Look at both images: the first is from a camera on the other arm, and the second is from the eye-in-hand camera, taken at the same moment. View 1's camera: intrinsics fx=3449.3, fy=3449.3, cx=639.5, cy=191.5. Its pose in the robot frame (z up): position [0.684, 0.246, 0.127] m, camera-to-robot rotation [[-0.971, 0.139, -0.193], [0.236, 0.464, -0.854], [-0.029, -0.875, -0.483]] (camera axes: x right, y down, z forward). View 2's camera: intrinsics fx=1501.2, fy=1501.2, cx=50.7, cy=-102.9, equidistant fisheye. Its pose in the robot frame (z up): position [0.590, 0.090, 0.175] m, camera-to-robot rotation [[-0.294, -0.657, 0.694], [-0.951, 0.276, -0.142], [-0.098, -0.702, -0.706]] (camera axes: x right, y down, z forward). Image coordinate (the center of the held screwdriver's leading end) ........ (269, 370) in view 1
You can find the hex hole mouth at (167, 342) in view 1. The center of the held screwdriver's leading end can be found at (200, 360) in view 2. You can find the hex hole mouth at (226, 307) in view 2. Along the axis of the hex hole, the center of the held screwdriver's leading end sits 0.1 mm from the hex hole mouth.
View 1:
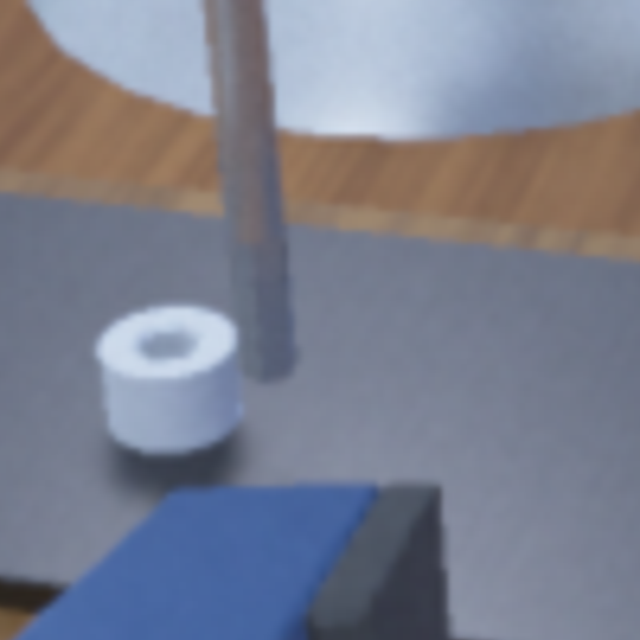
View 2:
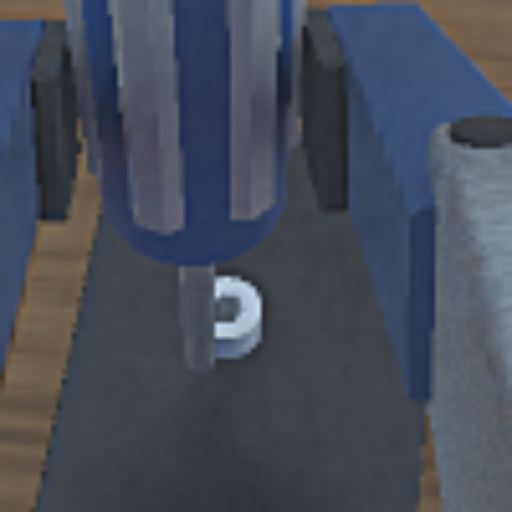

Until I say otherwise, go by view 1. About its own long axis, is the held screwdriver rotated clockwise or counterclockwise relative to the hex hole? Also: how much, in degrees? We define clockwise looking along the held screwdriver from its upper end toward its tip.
Can't tell exactly from this view: probably between 7 deg clockwise and 32 deg counterclockwise. I'd look again from closer, or from another side.

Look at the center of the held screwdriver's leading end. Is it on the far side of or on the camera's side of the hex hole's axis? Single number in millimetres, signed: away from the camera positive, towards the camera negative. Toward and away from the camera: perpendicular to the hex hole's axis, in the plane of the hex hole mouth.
-4.9

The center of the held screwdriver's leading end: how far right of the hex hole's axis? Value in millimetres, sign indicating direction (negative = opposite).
6.0

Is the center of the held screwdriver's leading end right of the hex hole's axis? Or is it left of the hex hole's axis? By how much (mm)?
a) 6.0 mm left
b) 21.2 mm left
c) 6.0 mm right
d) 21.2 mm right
c

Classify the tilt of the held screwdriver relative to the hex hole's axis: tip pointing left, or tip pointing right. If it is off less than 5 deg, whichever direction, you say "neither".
neither
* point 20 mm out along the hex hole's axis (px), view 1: (135, 56)
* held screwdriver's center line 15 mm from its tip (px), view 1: (248, 155)
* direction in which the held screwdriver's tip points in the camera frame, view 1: [0.03, 0.88, 0.48]
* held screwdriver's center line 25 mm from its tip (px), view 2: (196, 251)
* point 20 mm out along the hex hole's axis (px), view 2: (225, 218)
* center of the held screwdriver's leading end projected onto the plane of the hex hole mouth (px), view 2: (200, 361)
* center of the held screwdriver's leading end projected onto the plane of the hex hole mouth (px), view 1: (269, 372)
